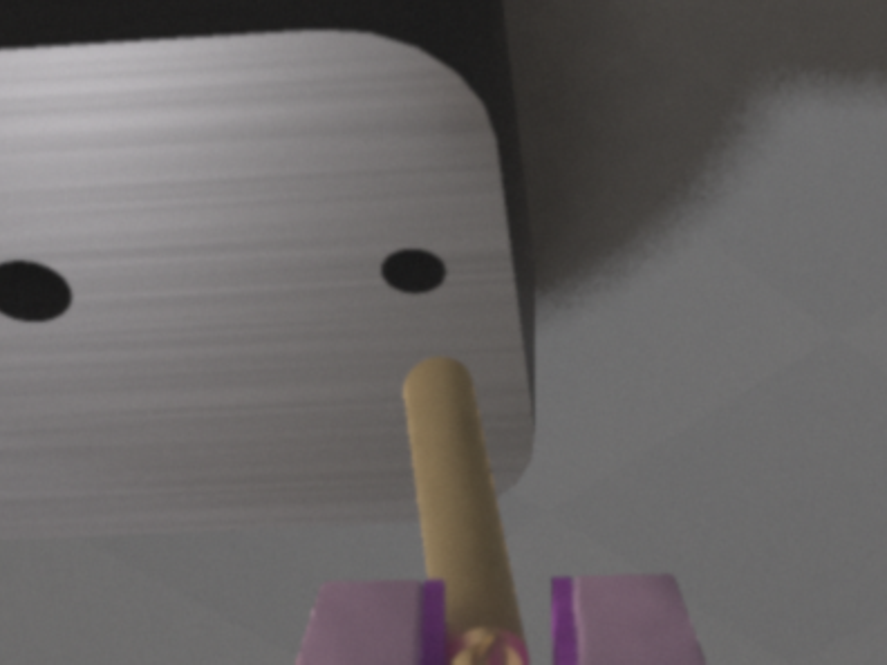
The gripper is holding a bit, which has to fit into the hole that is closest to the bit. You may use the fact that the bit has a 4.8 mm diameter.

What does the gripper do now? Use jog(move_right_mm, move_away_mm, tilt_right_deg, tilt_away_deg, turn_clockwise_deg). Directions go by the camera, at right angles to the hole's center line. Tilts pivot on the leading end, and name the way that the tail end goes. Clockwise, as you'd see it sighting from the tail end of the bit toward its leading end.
jog(-2.3, 2.9, -7, 21, 0)
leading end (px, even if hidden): (438, 384)
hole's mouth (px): (413, 271)
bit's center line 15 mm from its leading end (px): (460, 517)
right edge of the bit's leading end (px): (465, 384)
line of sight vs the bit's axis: 31°
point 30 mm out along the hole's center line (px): (383, 648)
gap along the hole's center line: 12.6 mm
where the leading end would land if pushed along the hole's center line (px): (446, 246)
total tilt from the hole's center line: 22°
